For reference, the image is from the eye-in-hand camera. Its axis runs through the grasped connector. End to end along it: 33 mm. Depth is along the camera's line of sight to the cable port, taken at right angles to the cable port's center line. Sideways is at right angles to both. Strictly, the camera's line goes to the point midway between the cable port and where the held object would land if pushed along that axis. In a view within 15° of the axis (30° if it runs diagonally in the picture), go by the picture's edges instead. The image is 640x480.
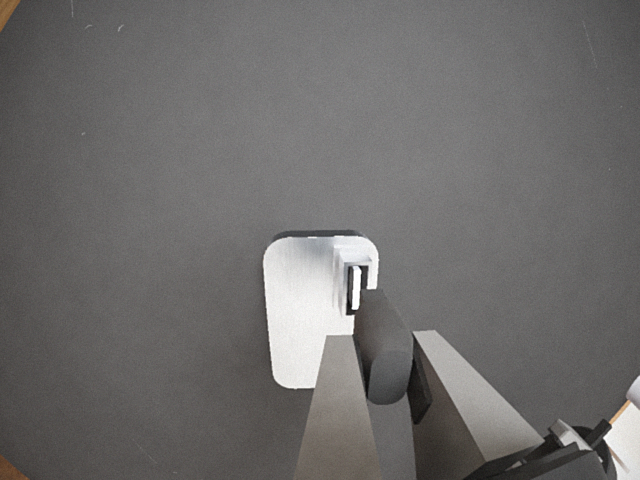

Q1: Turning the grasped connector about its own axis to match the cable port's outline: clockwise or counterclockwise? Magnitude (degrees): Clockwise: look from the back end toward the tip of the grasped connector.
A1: 0 degrees
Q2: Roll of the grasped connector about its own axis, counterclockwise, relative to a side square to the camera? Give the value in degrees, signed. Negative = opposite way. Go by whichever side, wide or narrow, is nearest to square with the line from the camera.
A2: -21
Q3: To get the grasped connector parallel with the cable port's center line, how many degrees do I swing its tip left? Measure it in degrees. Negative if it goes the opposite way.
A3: 3
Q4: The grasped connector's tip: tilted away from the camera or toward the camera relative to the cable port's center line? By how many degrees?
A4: 5 degrees away
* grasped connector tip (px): [368, 317]
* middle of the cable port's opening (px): [356, 291]
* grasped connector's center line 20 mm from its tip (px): [379, 350]
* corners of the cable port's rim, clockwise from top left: [348, 266], [368, 265], [364, 314], [346, 315]
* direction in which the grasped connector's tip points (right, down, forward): [0.00, -0.25, 0.97]
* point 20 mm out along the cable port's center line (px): [368, 316]
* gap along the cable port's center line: 20.9 mm
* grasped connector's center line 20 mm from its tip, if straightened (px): [384, 352]
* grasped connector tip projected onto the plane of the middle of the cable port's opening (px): [356, 291]
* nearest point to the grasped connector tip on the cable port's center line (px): [368, 317]
